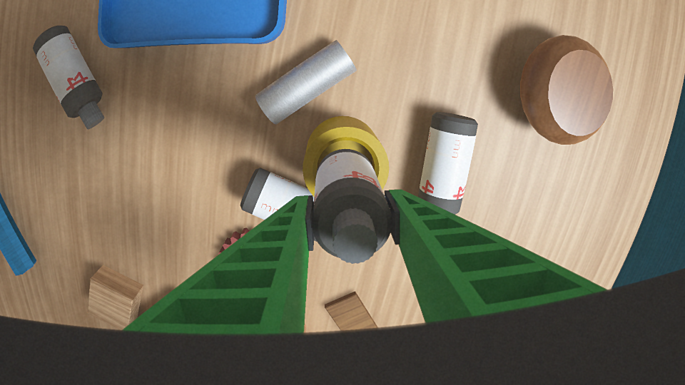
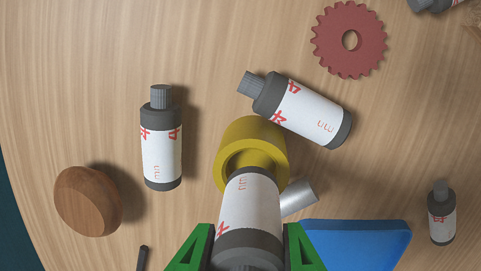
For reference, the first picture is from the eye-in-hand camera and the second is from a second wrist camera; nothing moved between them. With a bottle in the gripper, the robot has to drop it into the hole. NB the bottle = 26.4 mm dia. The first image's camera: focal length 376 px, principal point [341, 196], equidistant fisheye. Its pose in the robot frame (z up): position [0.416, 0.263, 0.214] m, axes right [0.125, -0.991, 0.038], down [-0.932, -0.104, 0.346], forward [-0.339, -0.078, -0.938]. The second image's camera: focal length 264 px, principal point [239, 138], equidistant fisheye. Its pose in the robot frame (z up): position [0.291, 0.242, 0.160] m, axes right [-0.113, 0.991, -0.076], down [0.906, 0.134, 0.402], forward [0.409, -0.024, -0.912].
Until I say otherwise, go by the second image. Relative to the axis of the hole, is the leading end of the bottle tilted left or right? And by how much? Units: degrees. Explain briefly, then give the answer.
Leading end at [252, 186]
50 mm back along its center line: [247, 263]
If it were straight, that would be at [246, 263]
The difference has a component of 0.5 px right
At about 2.8 px/mm, that's 0.5 / 2.8 = 0.2 mm
Its rear end leans asin(0.2 / 50) = 0° that way
So: 0°
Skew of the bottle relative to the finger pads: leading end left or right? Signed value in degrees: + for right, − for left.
0
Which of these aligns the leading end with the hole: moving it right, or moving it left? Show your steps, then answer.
Leading end at [252, 186], hole at [251, 174]
Gap along the axis ≈ 11.0 mm
Pushed straight in, it lands at [252, 175]
Its miss has a component of 1.9 px right
Scale that way ≈ 1.84 px/mm
Offset = 1.9 / 1.84 = 1.0 mm
So: left
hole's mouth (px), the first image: [346, 169]
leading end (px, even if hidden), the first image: [345, 175]
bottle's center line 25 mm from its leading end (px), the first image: [347, 194]
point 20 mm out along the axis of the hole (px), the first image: [348, 182]
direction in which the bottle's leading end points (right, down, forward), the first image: [-0.03, -0.35, 0.94]
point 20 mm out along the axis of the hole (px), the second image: [249, 196]
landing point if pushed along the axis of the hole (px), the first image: [344, 169]
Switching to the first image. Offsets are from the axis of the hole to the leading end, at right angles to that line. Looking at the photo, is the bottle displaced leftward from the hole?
Yes
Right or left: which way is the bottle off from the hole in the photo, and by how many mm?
Left, 1.0 mm
